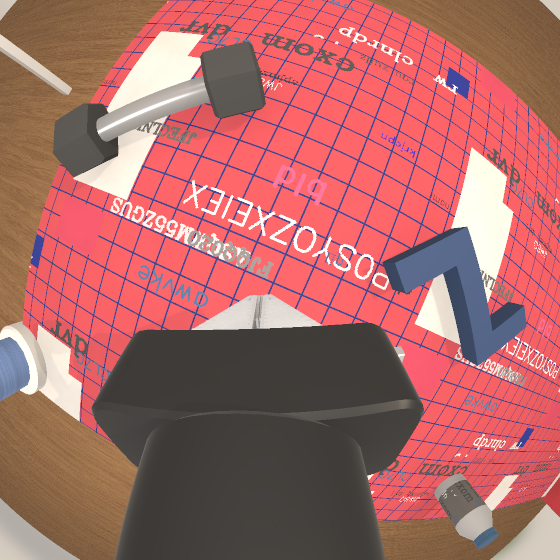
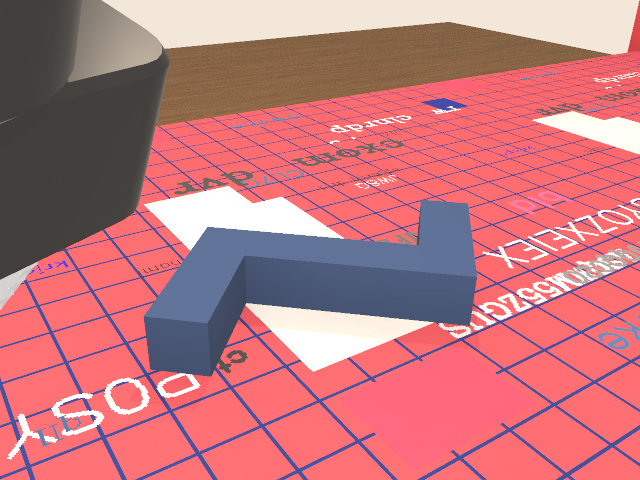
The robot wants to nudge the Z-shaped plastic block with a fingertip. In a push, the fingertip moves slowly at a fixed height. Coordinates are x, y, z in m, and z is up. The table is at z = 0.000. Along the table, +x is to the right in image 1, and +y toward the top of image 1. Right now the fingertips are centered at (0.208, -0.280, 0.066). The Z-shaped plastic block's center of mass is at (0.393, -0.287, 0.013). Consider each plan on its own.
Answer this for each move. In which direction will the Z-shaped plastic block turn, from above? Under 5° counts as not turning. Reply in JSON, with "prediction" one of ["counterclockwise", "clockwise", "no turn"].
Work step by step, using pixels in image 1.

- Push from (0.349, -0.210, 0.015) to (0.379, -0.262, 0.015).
Center of mass: (468, 298)
Path: (433, 210) to (459, 271)
The line of the push goes through the center of mass.
That leaves almost no lever to turn it.
Answer: {"prediction": "no turn"}

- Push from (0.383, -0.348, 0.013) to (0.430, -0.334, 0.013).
Center of mass: (468, 298)
Path: (452, 361) to (487, 342)
Looking along the push, its line passes 0.055 m right of the center of mass.
Pushing on the right turns it counterclockwise.
Answer: {"prediction": "counterclockwise"}

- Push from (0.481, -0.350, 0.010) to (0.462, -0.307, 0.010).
Center of mass: (468, 298)
Path: (511, 350) to (507, 314)
Looking along the push, its line passes 0.054 m right of the center of mass.
Pushing on the right turns it counterclockwise.
Answer: {"prediction": "counterclockwise"}

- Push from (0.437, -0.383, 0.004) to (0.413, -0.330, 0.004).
Center of mass: (468, 298)
Path: (478, 381) to (472, 338)
Looking along the push, its line passes 0.001 m right of the center of mass.
That leaves almost no lever to turn it.
Answer: {"prediction": "no turn"}

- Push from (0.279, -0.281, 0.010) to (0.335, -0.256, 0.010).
Center of mass: (468, 298)
Path: (356, 294) to (417, 264)
Looking along the push, its line passes 0.052 m left of the center of mass.
Pushing on the left turns it clockwise.
Answer: {"prediction": "clockwise"}

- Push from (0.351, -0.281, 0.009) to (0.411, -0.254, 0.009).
Center of mass: (468, 298)
Path: (431, 293) to (481, 263)
Looking along the push, its line passes 0.022 m left of the center of mass.
Pushing on the left turns it clockwise.
Answer: {"prediction": "clockwise"}
